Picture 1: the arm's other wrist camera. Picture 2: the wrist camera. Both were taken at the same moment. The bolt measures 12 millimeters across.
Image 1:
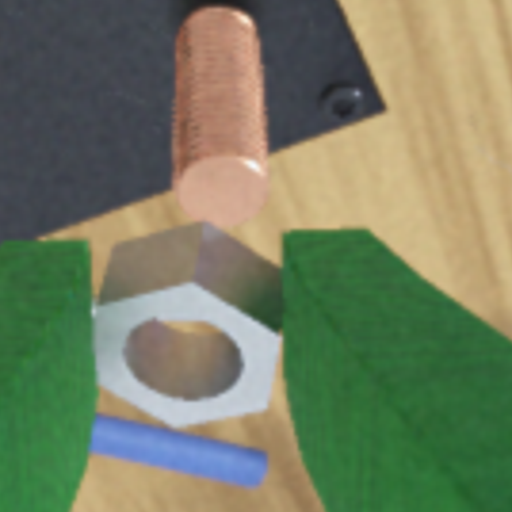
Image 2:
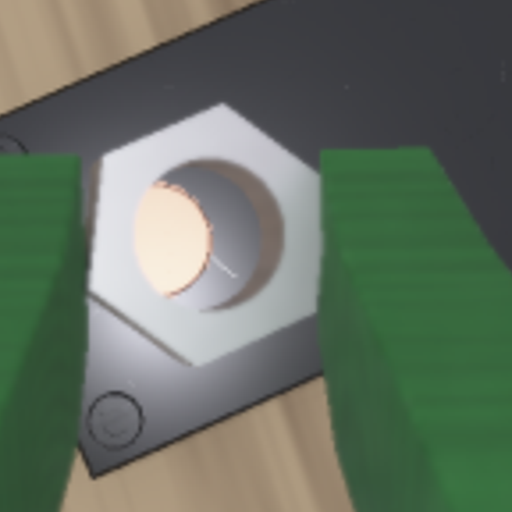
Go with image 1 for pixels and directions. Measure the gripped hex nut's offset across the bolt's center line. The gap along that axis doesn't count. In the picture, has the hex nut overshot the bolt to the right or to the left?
It has overshot to the left.
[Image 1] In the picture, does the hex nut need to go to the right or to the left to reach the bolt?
It needs to go to the right.
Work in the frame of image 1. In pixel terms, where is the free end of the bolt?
[222, 193]
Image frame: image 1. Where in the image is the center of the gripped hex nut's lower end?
[195, 292]
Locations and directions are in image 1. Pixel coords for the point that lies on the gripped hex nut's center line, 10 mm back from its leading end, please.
[183, 357]
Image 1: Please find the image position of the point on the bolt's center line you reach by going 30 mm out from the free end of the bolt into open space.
[228, 374]
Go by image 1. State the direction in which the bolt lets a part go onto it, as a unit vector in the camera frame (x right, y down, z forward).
[0.02, -0.63, 0.77]
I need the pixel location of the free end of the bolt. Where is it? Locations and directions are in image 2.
[154, 240]
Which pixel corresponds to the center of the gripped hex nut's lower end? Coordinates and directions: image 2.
[191, 238]
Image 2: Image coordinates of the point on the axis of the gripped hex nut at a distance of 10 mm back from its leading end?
[209, 234]
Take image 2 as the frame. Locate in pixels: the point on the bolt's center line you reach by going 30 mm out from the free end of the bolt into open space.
[154, 228]
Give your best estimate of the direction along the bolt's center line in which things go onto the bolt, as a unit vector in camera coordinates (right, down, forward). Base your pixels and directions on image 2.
[-0.01, 0.10, 1.00]
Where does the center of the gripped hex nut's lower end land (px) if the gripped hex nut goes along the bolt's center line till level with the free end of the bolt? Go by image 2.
[187, 244]
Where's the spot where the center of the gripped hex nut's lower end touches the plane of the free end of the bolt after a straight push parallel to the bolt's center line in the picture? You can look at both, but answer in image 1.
[195, 190]
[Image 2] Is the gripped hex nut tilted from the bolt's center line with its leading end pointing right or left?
Left
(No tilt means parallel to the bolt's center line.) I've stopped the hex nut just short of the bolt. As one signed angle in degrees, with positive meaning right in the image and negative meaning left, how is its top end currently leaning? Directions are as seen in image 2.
8°
